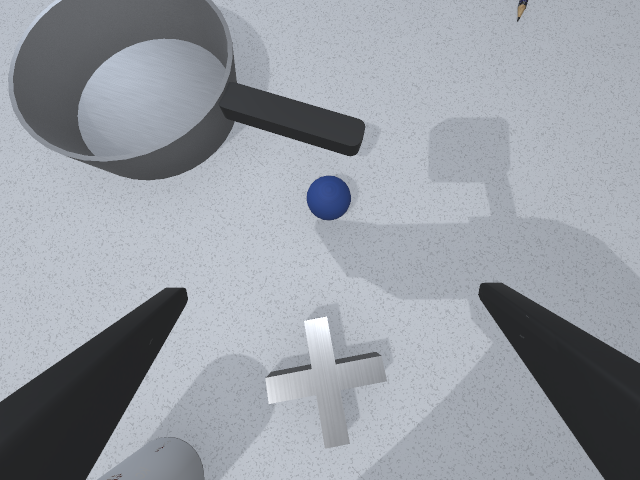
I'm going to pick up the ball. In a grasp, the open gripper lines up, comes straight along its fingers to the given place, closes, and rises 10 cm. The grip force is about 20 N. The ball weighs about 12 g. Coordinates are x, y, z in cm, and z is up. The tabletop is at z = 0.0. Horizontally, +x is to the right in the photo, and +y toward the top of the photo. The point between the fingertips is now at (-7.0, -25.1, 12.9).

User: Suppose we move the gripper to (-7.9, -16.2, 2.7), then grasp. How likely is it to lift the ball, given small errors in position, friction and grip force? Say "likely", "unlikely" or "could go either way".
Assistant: unlikely

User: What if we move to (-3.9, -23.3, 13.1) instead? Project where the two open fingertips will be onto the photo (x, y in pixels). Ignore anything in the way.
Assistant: (276, 242) and (565, 237)

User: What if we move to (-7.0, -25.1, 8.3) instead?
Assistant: (227, 300) and (434, 296)

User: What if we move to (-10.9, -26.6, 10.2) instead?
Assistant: (120, 333) and (359, 330)

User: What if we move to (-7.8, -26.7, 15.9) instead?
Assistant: (97, 350) and (513, 344)
